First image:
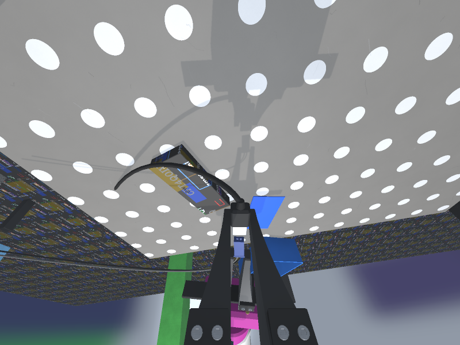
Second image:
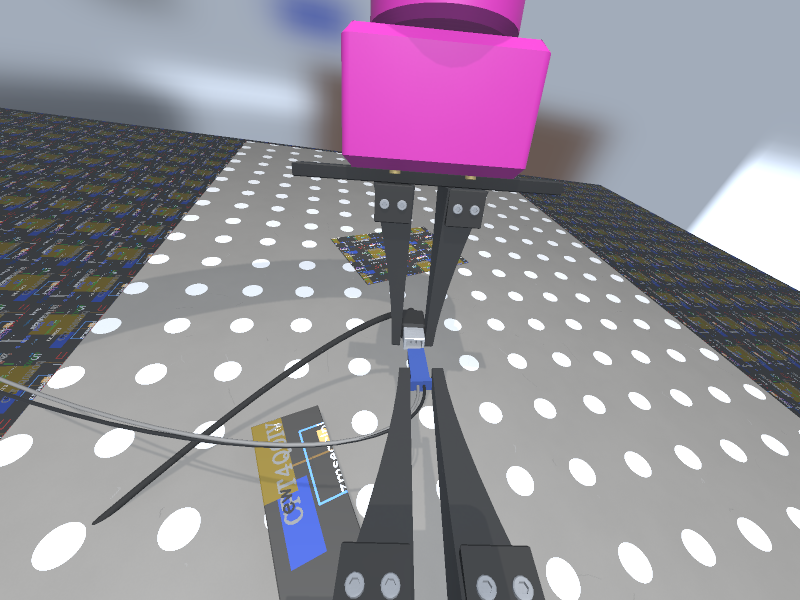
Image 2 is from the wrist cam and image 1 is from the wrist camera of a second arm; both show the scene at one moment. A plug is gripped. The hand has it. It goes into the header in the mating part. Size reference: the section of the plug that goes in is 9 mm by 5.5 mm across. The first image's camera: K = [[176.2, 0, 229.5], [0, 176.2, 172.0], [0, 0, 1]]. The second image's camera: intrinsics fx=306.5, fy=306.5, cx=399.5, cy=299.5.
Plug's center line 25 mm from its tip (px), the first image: [239, 254]
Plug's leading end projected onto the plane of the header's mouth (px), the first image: [239, 232]
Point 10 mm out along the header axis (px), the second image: [415, 356]
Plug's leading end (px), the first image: [239, 239]

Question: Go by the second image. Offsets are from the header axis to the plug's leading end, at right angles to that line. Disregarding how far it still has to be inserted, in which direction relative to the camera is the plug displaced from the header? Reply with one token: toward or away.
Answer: toward
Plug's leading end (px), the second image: [415, 352]

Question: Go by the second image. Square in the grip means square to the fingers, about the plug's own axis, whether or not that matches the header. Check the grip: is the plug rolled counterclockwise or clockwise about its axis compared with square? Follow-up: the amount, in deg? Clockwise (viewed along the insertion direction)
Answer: 0 degrees
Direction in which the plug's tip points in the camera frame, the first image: [-0.04, -0.81, -0.59]
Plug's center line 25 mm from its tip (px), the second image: [421, 385]
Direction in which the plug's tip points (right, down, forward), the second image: [-0.06, -0.50, 0.86]
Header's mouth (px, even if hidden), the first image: [239, 230]
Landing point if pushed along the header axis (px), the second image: [414, 341]
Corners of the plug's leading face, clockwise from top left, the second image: [407, 348], [423, 347], [423, 355], [407, 356]

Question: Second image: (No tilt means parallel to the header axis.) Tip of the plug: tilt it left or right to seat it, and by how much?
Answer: Right by 2°

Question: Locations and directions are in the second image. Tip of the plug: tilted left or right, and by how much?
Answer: Left by 2°

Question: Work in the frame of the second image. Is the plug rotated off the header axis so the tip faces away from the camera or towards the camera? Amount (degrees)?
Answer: 0 degrees
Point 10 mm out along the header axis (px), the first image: [238, 237]

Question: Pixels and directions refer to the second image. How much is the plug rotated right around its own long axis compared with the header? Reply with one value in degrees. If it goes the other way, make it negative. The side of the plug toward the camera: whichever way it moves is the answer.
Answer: -4
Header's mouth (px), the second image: [414, 344]
